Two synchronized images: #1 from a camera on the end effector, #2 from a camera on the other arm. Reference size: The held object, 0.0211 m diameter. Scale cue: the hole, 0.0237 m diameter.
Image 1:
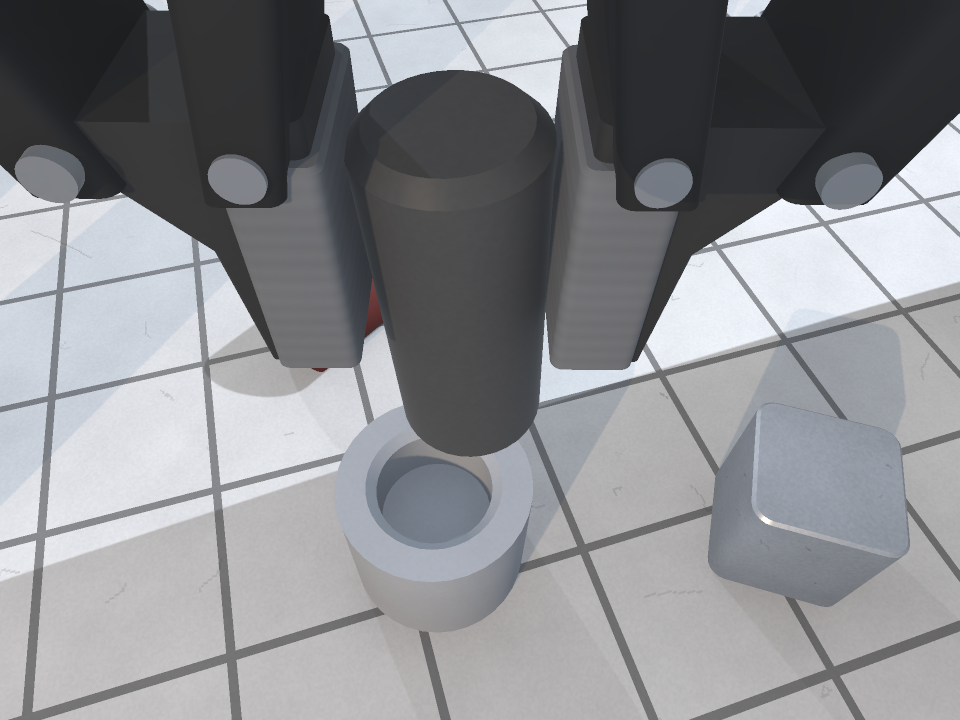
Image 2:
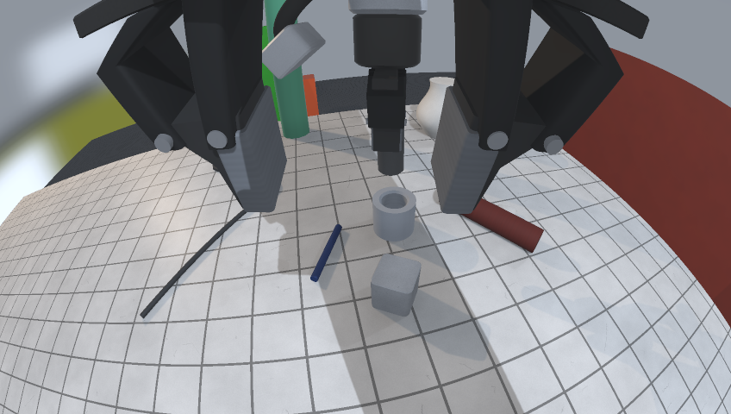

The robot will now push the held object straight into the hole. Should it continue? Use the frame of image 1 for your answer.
Not yet. Tilt the held object's top 3.0° right, pivoting on its tip. Shift the held object 7.2 mm left and 3.5 mm away from the camera. Then guide it straight in.
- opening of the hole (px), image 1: (434, 483)
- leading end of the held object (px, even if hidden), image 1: (471, 402)
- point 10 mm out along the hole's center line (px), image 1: (432, 459)
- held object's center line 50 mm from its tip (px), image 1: (448, 133)
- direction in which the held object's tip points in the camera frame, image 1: [0.04, 0.59, 0.81]
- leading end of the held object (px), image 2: (390, 170)
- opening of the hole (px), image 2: (394, 199)
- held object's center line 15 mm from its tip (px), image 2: (390, 154)
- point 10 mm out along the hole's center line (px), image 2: (394, 190)
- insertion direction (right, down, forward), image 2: [0.04, 0.78, 0.63]
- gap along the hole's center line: 34.8 mm
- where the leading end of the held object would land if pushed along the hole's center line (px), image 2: (390, 204)
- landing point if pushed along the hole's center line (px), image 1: (470, 497)
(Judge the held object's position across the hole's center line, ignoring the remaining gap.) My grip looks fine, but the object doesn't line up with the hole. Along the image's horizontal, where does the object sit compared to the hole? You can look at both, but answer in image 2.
To the left of it.
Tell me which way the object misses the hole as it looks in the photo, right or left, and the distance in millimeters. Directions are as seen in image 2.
Left, 3.2 millimeters
